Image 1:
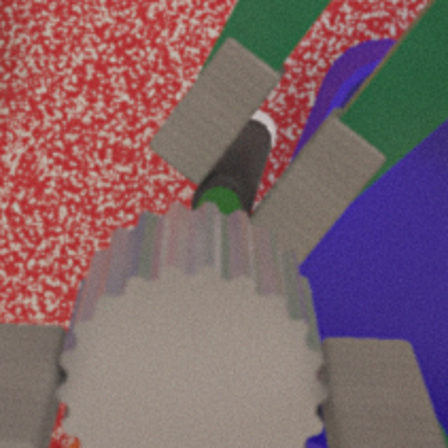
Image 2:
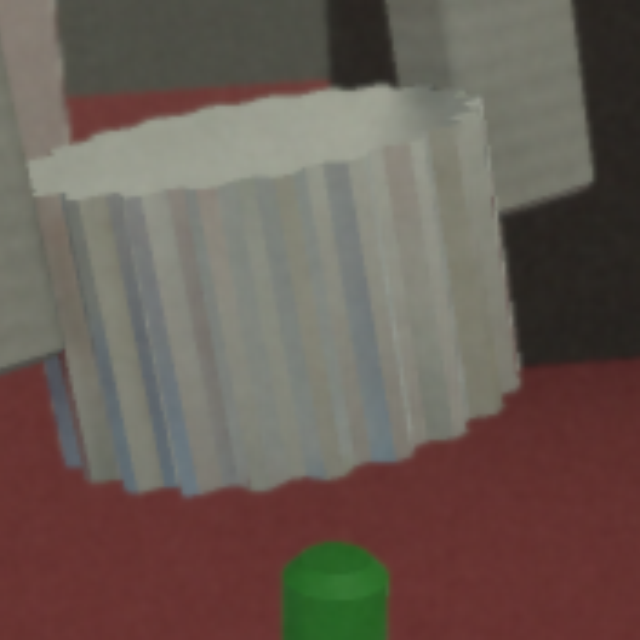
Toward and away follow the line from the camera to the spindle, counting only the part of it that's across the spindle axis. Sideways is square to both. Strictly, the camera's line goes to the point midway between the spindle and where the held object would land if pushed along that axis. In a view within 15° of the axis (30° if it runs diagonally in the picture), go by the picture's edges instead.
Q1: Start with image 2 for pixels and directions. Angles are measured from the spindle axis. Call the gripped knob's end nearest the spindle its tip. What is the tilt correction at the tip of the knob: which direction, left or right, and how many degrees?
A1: Left, 10.6°
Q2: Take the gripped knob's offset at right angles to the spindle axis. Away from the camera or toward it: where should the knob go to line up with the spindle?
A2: Toward it
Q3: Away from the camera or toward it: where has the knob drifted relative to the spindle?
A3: Away from it
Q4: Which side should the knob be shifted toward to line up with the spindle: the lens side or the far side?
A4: the lens side
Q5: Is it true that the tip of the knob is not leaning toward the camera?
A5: No
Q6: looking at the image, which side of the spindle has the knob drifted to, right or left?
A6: left
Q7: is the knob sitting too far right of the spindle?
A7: no
